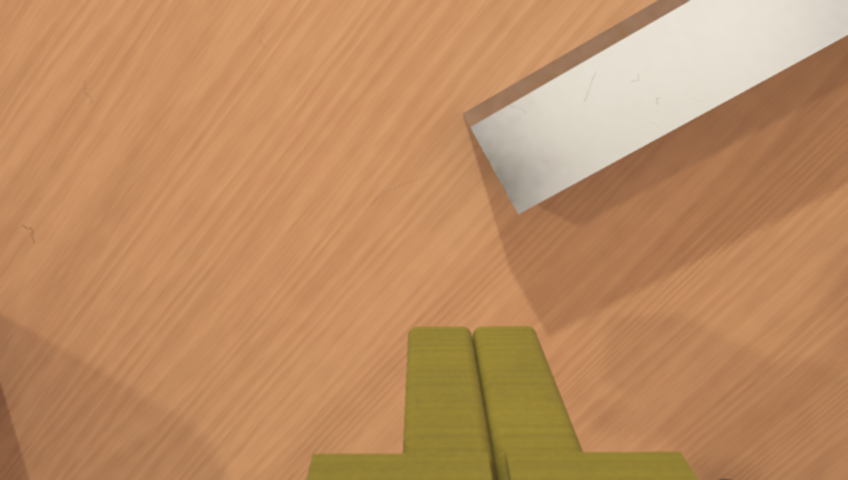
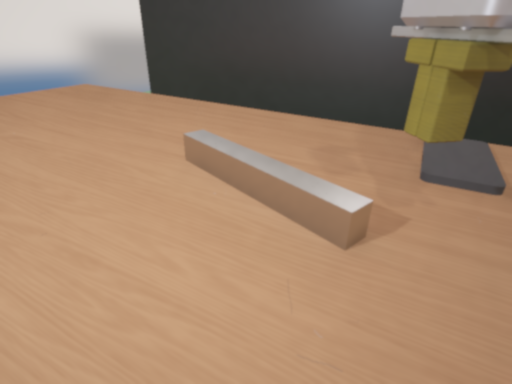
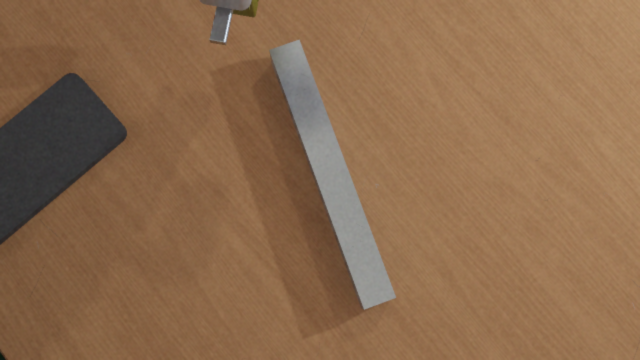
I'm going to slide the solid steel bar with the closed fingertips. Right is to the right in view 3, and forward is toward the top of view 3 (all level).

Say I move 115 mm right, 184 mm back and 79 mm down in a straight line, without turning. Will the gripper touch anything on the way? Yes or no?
Yes
